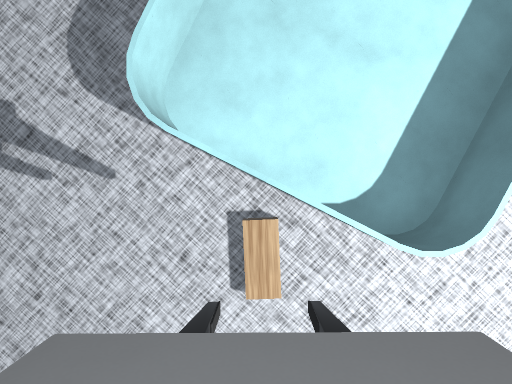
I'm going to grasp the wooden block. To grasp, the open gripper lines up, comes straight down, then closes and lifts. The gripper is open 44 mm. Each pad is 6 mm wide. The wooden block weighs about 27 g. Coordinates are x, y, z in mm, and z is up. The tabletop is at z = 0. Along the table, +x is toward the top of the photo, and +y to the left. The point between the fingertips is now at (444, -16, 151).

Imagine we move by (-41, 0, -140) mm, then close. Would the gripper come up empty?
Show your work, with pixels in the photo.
Open fingertips: (240, 289) and (285, 289)
Their height above the table: 11 mm
Way in: clear.
The fingers overlap it by 7 mm from their tips.
Width at the pads: 33 mm
Once gripped, the pads press on it head-on.
Weight: about 27 g
Center of mass: (262, 257), 31 mm horizontally from the middle of where it's gripped
The pads can hold that.
Answer: No

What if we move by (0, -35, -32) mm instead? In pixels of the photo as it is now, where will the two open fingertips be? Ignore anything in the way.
(285, 285) and (358, 285)
